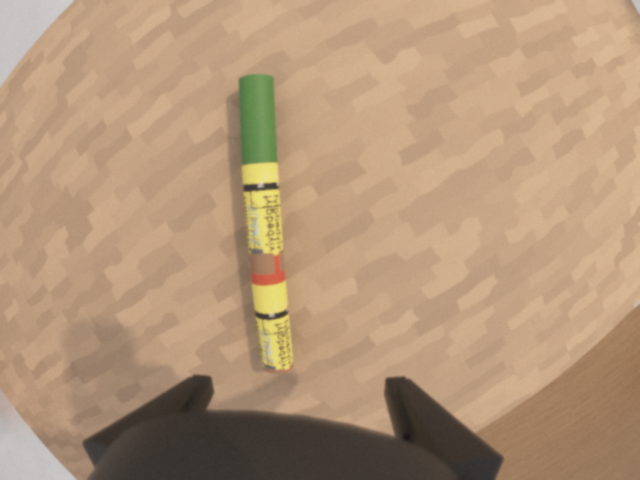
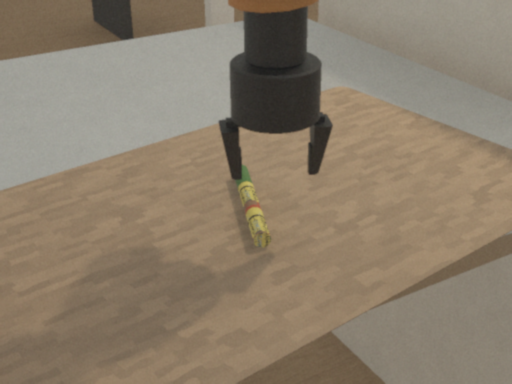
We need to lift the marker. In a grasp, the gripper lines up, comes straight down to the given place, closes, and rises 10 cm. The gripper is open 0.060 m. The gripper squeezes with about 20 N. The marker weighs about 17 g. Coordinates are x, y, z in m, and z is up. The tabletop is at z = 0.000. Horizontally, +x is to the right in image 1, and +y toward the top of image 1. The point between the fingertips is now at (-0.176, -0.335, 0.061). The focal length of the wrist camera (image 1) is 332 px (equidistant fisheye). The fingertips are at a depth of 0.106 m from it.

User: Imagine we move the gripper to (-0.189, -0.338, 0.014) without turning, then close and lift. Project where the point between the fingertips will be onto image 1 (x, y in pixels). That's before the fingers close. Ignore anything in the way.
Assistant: (276, 336)

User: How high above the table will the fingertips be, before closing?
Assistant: 0.014 m

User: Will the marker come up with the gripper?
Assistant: No

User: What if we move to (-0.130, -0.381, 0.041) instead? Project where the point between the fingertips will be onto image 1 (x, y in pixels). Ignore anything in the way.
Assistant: (401, 438)

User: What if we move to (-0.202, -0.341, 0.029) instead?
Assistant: (245, 355)

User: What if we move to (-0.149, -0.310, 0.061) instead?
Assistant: (381, 324)

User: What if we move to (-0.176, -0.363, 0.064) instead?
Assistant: (299, 450)

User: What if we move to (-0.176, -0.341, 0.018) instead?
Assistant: (304, 346)

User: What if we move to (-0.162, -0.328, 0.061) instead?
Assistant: (338, 374)

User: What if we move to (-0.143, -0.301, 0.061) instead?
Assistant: (403, 297)
